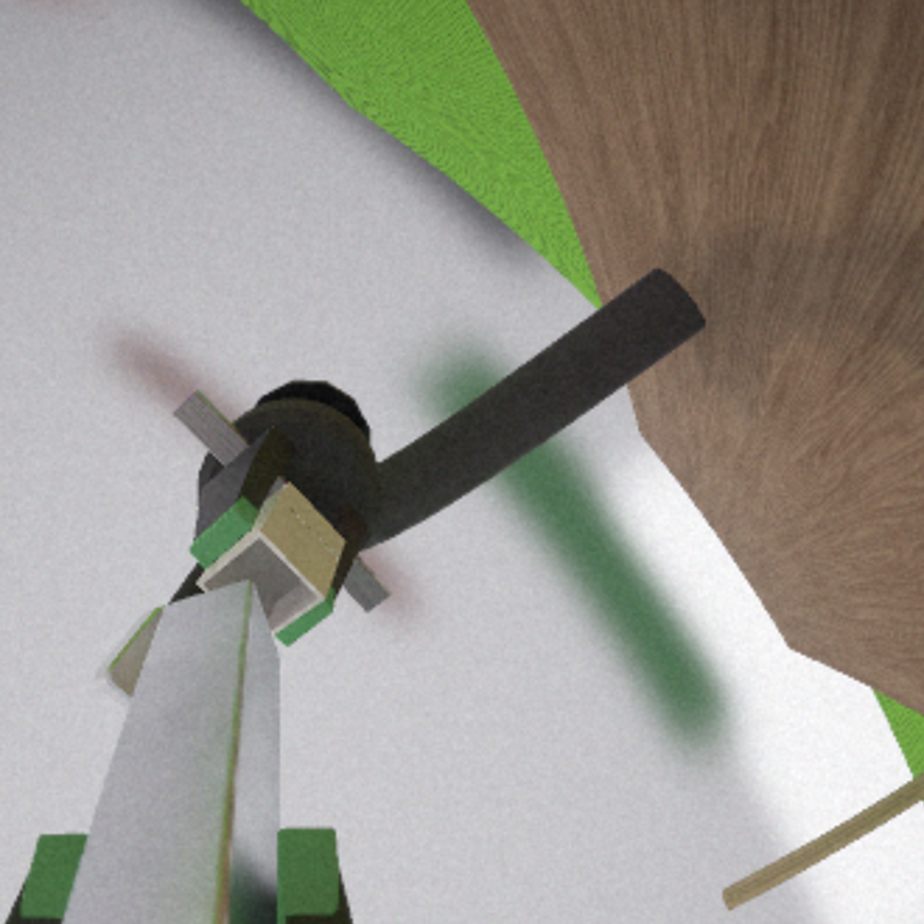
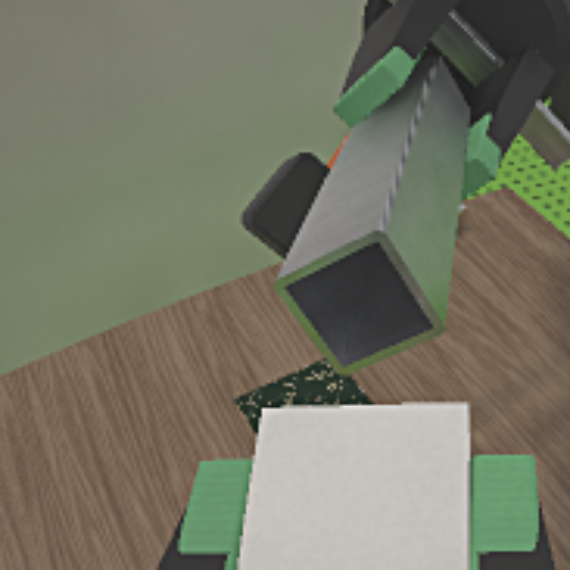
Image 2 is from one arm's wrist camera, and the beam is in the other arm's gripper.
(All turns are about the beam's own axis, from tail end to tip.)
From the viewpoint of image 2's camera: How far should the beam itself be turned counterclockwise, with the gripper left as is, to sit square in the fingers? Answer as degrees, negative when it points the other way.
+15
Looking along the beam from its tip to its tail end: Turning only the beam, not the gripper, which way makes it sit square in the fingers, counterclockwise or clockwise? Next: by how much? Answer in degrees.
15° counterclockwise
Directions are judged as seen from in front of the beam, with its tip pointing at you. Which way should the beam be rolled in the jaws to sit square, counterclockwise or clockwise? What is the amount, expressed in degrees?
15° counterclockwise
